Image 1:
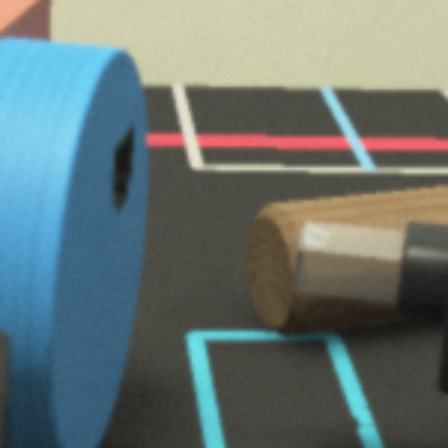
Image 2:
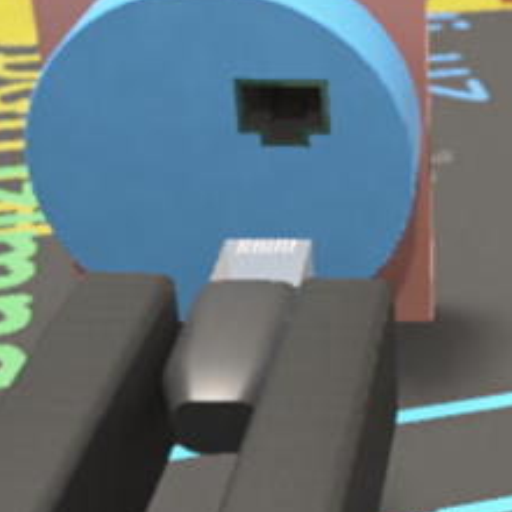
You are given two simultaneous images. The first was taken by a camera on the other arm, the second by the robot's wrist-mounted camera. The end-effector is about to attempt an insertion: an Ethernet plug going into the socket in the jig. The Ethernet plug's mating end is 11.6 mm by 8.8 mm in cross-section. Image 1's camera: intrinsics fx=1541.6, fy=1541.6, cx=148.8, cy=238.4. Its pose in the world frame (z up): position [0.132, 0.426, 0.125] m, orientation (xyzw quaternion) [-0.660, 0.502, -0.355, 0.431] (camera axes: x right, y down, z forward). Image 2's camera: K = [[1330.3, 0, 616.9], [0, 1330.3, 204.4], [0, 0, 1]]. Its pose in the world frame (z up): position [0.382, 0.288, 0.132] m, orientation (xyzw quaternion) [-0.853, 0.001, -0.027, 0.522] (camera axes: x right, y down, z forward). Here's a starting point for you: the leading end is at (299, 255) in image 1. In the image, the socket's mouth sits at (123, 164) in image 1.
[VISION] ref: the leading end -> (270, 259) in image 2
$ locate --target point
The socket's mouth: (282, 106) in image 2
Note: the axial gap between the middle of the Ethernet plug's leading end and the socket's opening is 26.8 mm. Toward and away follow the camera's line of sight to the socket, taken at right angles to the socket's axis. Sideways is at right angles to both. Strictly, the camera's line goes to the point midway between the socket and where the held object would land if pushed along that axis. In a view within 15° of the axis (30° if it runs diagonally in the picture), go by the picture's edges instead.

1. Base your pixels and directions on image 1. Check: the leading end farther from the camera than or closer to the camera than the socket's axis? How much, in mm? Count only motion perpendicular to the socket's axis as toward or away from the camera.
5.6 mm farther
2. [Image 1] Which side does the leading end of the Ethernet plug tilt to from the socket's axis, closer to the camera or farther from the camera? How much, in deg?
0°
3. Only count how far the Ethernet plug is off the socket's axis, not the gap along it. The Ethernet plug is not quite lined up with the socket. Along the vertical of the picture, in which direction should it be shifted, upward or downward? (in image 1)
Upward
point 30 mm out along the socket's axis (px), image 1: (326, 185)
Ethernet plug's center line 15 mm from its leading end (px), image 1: (401, 266)
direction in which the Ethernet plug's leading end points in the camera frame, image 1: [-0.98, -0.11, 0.17]
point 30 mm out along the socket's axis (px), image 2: (249, 193)
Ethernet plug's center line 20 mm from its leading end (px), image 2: (246, 336)
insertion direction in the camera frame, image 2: [-0.07, -0.46, 0.89]
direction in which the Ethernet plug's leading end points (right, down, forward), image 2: [-0.07, -0.46, 0.89]
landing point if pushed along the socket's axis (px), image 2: (297, 175)
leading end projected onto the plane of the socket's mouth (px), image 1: (122, 235)
